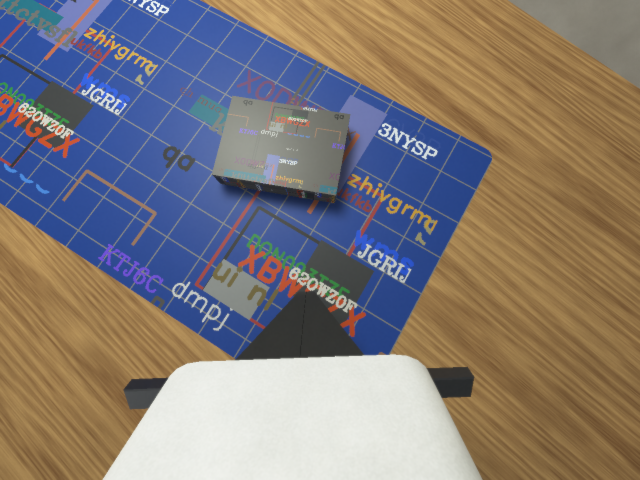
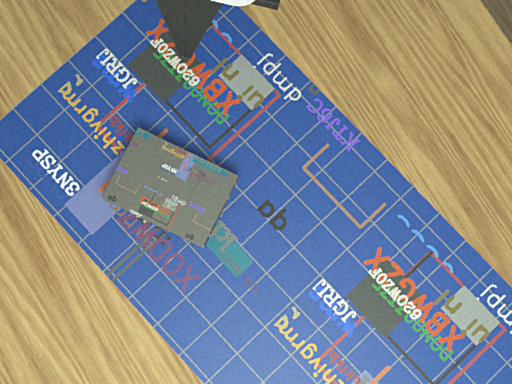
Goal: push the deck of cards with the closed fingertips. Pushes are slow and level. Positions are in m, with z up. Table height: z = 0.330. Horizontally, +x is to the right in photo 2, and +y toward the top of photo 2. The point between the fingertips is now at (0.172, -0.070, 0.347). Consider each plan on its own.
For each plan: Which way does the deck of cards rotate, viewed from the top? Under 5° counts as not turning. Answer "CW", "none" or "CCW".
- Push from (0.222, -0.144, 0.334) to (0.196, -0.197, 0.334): CW
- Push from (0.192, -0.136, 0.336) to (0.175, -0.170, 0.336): CW
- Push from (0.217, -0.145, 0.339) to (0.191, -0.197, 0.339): CW
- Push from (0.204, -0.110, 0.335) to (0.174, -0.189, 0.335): CW
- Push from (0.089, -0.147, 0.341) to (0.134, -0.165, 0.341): none
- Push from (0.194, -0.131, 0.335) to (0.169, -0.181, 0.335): CW
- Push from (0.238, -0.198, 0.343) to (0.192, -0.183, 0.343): none
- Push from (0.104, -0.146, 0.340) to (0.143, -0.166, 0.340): none
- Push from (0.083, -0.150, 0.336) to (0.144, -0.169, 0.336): none
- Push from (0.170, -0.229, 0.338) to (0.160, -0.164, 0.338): CCW
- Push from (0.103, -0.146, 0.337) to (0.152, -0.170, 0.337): none
